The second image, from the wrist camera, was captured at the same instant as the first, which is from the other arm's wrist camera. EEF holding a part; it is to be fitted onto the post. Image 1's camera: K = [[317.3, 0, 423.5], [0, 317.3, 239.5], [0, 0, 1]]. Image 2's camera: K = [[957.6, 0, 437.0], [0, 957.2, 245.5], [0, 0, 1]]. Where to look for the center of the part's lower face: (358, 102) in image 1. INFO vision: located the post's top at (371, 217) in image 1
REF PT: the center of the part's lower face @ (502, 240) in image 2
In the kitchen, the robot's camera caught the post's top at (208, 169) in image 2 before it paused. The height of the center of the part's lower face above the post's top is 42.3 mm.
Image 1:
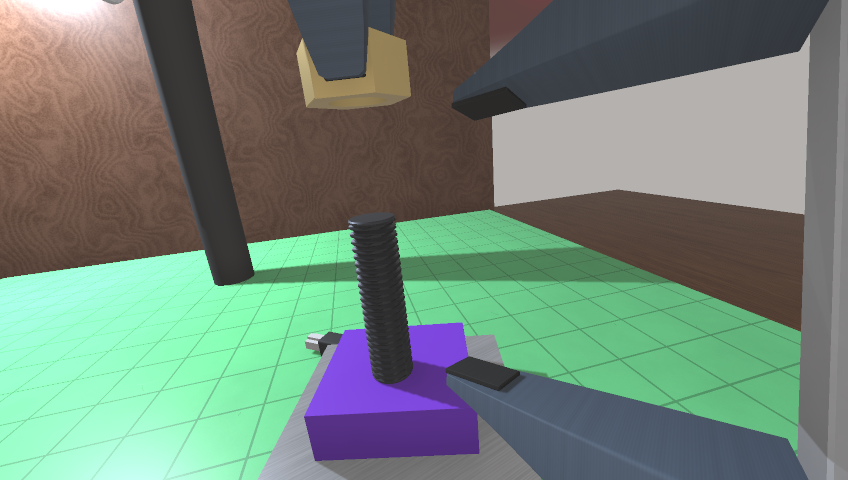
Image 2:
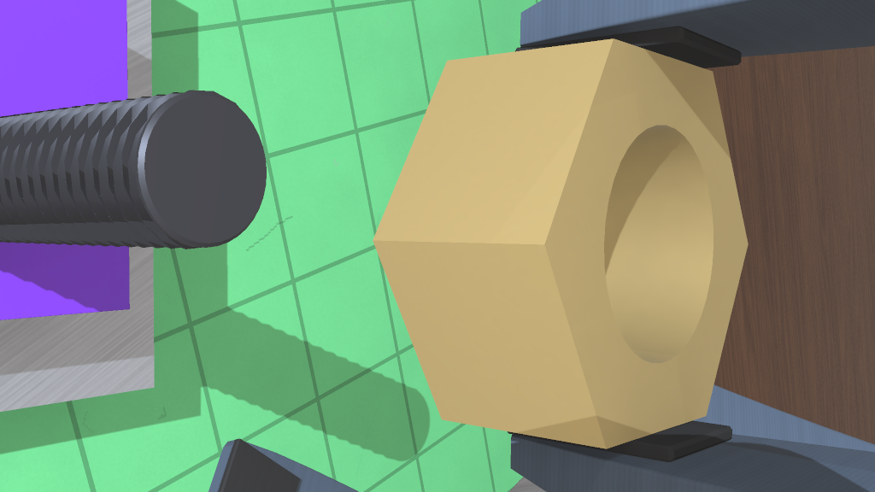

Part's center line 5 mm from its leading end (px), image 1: (355, 86)
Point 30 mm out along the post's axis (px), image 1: (360, 140)
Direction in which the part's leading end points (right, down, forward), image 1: [0.09, 0.95, 0.28]
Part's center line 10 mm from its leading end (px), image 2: (592, 242)
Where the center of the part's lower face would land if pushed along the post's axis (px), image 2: (227, 234)
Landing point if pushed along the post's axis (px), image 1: (374, 221)

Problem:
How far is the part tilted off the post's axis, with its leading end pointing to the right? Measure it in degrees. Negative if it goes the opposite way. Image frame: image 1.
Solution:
0

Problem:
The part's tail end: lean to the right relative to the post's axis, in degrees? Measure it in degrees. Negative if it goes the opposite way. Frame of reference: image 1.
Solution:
0

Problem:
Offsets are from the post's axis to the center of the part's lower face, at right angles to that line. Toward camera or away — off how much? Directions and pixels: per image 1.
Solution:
8.4 mm toward the camera.

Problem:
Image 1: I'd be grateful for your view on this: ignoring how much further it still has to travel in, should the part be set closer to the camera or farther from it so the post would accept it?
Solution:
farther

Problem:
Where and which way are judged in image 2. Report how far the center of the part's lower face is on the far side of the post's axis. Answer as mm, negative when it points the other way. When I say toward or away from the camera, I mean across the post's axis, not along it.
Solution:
2.5

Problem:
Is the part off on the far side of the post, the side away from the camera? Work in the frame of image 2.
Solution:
Yes

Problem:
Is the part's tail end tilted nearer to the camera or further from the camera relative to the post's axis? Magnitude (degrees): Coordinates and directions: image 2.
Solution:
0°

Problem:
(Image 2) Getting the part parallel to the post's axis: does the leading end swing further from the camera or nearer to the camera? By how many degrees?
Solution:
0°
